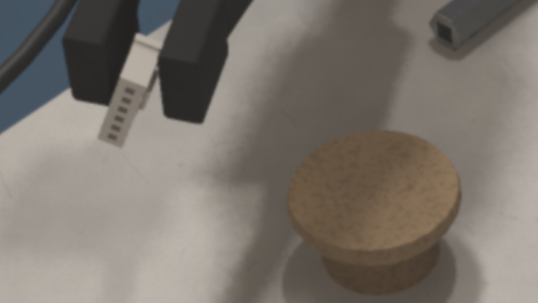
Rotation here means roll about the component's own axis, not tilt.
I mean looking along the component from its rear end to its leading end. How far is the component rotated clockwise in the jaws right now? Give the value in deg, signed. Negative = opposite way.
-18
